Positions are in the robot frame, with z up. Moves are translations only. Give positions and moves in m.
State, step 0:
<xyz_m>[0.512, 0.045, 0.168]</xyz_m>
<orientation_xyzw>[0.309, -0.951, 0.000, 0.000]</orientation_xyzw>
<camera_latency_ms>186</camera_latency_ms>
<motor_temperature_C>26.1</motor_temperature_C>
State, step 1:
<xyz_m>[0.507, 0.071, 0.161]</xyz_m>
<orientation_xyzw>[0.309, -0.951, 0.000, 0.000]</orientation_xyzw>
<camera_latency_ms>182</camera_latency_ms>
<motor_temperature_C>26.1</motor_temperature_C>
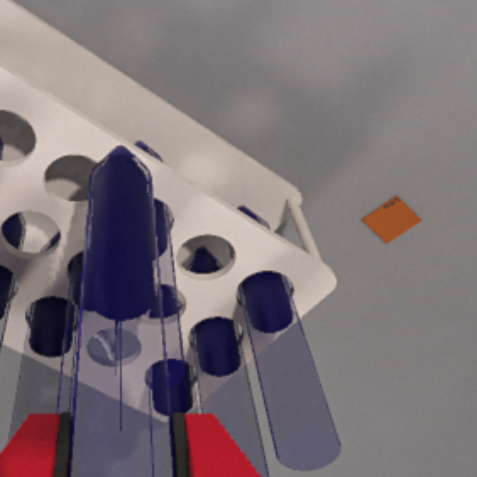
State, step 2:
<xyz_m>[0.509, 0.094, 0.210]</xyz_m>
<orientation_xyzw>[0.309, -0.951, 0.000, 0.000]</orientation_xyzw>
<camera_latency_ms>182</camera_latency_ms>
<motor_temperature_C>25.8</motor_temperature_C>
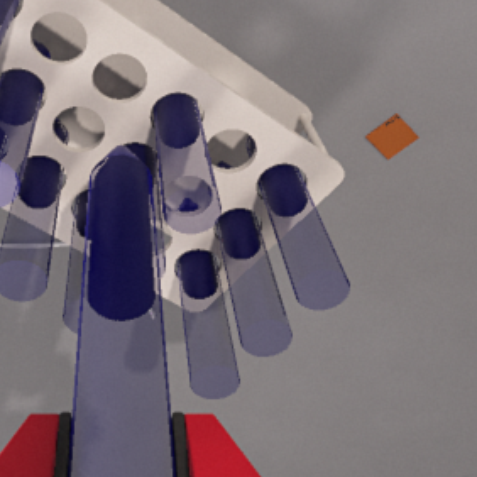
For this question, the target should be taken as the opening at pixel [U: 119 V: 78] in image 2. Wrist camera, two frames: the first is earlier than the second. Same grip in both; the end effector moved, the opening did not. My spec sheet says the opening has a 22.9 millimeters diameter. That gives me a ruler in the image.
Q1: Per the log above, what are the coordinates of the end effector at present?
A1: [0.509, 0.094, 0.210]
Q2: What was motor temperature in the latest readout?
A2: 25.8 C
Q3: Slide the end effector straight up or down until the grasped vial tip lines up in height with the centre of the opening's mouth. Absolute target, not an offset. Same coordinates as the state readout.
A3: [0.509, 0.094, 0.156]
